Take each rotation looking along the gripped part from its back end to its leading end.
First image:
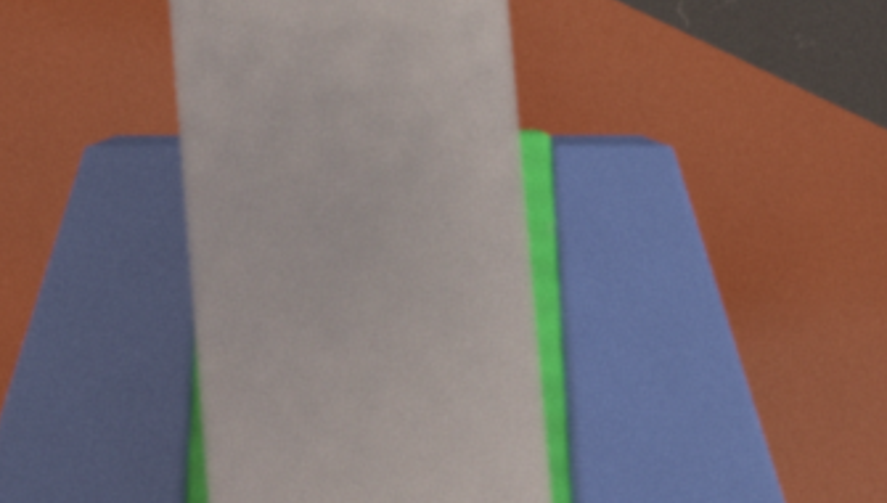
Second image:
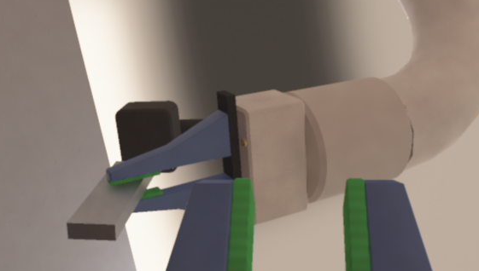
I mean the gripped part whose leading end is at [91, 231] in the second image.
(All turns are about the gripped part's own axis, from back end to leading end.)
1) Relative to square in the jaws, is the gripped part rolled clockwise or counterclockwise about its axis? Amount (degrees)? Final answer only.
Counterclockwise, 5°
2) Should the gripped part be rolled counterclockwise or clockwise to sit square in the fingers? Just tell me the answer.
Clockwise
